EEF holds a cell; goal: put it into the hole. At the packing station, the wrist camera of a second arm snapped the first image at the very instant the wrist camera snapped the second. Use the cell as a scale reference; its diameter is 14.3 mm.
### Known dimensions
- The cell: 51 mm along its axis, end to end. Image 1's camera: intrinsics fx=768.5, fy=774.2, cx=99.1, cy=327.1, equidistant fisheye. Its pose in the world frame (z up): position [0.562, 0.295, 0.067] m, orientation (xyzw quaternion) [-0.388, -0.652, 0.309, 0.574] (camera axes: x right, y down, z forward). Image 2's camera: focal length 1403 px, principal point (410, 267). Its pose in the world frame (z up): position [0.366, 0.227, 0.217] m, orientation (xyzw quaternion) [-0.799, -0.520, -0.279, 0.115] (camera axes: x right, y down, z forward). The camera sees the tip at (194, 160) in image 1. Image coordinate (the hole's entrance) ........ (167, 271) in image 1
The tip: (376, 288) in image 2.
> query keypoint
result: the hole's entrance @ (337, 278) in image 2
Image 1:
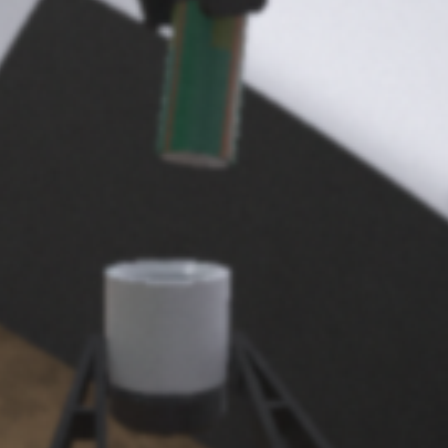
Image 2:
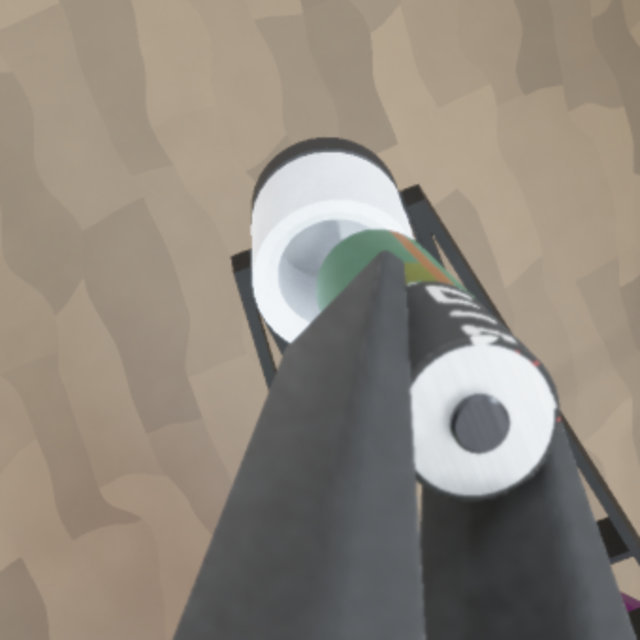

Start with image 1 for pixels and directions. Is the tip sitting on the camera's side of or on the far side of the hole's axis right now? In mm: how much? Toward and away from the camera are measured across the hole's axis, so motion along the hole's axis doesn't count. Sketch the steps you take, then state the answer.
Image 1: tip at (194, 160), hole at (167, 271)
Image 2: tip at (376, 288), hole at (337, 278)
Let g be the gap along the axis, d the offset away from image 1's camera, and s the offset to the right in image 1
s ≈ 5.0 mm
In image 1 it looks 20.5 mm out along the axis: 0.99 g + 0.17 d = 20.5
In image 2 it looks 1.8 mm out along the axis: 0.41 g - 0.91 d - 0.1 s = 1.8
Solving: g = 19.6 mm, d = 6.3 mm
Answer: far side, 6.3 mm
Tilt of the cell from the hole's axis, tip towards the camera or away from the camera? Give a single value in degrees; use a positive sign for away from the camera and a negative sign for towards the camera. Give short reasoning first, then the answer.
If it were straight, the cell would be seen about 89° from end-on
It's seen about 98° from end-on
Its tail end leans 98 - 89 = 9° away from the camera, so its tip points towards the camera
Answer: -9
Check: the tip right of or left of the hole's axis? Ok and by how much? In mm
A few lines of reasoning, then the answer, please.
Tip at (194, 160), hole at (167, 271)
Gap along the axis ≈ 19.7 mm
Pushed straight in, it lands at (194, 266)
Its miss has a component of 26.9 px right
Scale that way ≈ 5.42 px/mm
Offset = 26.9 / 5.42 = 5.0 mm
Answer: right, 5.0 mm
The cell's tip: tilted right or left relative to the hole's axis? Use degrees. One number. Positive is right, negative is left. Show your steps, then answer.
Tip at (194, 160)
20 mm back along its center line: (206, 56)
If it were straight, that would be at (193, 51)
The difference has a component of 13.3 px right
At about 5.38 px/mm, that's 13.3 / 5.38 = 2.5 mm
Its tail end leans asin(2.5 / 20) = 7° that way, so its tip points left
Answer: -7
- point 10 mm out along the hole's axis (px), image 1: (167, 215)
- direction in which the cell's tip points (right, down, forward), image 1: [-0.13, 0.99, 0.08]
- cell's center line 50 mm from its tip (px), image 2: (478, 421)
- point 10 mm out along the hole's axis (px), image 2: (342, 311)
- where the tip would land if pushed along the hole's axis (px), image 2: (362, 226)
